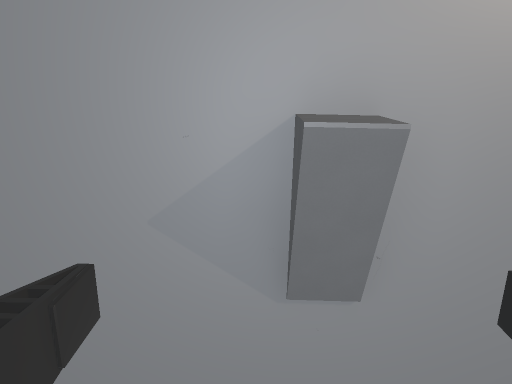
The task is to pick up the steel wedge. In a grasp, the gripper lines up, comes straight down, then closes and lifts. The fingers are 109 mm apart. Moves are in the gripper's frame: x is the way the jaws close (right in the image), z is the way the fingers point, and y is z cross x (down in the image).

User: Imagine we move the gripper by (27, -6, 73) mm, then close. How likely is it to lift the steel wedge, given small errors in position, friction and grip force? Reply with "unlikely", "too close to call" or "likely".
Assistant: too close to call

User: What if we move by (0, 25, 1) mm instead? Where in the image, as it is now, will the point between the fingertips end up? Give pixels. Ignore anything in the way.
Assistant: (294, 367)

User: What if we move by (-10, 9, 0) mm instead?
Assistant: (261, 323)

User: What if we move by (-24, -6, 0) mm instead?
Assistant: (207, 273)

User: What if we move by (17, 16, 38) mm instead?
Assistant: (333, 278)
